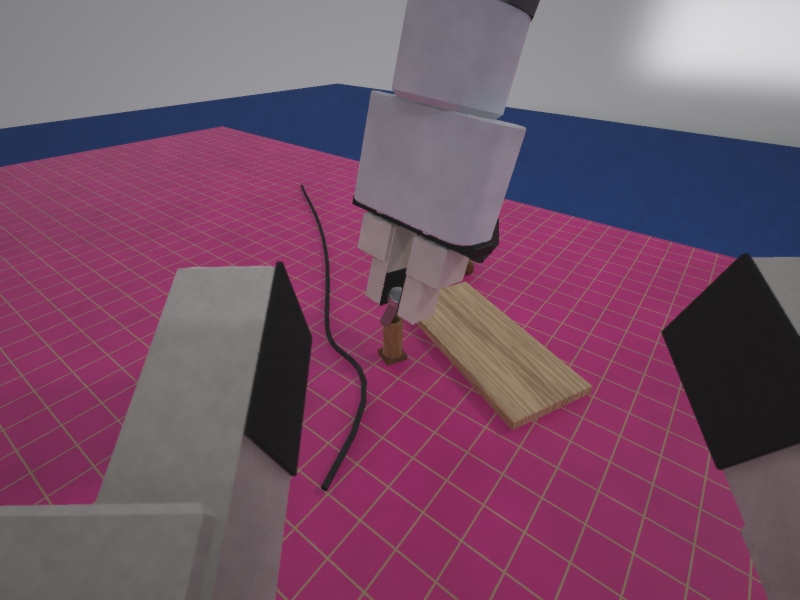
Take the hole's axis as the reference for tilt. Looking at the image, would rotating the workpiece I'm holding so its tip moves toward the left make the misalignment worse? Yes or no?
Yes
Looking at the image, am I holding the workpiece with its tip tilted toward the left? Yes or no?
Yes
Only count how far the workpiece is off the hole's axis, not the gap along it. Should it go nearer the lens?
No
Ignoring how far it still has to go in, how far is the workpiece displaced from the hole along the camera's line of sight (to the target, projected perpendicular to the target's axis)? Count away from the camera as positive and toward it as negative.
-7 mm
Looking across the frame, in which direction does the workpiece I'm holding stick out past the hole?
To the left.
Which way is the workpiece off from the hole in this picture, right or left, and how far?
Left, 6 mm
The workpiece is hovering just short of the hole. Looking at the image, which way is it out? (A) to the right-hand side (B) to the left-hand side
B
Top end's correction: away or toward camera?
away
